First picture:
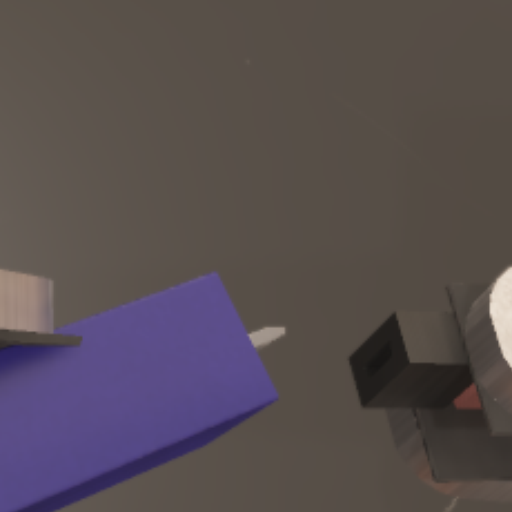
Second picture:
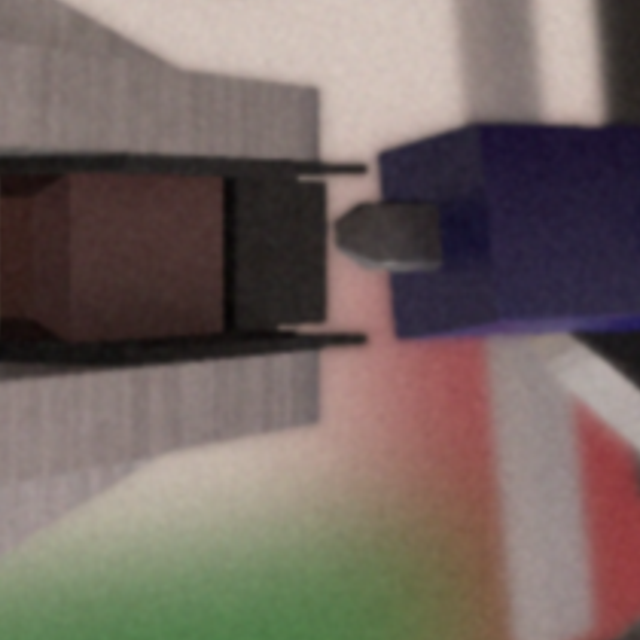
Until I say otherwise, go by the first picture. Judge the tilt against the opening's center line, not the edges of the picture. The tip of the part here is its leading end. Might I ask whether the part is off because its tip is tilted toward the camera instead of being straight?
No
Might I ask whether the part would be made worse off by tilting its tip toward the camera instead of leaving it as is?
No
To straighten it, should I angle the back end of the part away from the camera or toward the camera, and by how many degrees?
Away from the camera, 10 degrees
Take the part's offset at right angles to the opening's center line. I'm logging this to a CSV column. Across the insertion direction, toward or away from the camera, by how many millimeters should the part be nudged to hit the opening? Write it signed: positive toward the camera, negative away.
2
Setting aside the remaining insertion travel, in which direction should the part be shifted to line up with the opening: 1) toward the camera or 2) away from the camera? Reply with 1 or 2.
1
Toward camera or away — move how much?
2 mm toward the camera.
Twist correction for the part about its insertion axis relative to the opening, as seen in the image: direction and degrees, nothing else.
counterclockwise 9°
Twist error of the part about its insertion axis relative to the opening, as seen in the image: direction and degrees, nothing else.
clockwise 9°
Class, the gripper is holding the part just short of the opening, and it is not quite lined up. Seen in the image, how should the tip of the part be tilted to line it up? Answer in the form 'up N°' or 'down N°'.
down 18°
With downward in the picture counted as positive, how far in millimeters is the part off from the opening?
-2 mm
